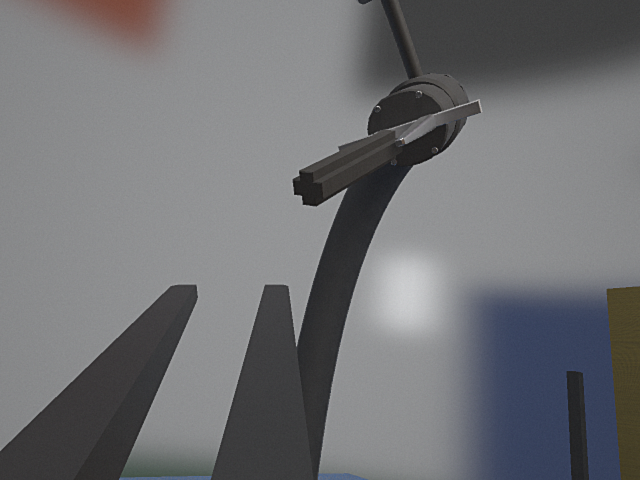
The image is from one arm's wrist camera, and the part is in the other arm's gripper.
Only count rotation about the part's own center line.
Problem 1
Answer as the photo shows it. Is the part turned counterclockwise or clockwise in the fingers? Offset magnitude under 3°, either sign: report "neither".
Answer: Clockwise
